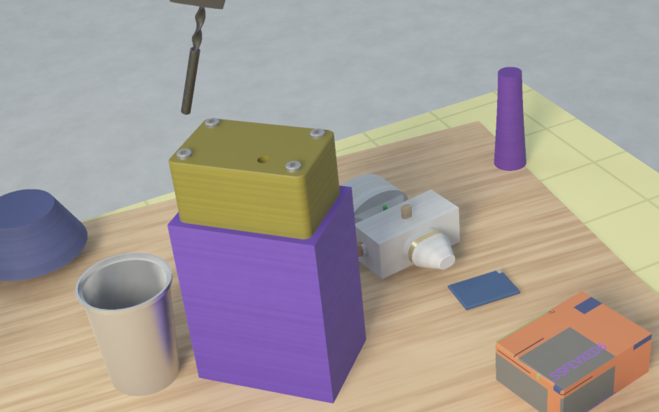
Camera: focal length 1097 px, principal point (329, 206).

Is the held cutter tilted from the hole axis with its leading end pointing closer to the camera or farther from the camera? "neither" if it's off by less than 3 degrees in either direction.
Farther
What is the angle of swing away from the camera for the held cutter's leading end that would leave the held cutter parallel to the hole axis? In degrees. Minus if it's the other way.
-11.9
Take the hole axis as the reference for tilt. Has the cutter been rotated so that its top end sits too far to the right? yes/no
yes
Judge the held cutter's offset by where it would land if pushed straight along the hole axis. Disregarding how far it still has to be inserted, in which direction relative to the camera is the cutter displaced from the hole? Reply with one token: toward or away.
away
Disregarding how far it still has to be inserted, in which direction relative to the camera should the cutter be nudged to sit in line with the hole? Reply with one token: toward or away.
toward
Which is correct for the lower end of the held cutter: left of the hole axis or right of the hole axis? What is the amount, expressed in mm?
Left, 25 mm
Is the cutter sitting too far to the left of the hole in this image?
Yes
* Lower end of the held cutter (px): (185, 112)
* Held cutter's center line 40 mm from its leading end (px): (199, 19)
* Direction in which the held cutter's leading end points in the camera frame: [-0.21, 0.73, 0.65]
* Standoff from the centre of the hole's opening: 21 mm
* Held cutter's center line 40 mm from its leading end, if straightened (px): (166, 9)
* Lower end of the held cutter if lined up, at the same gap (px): (256, 108)
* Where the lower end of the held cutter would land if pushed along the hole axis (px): (195, 163)
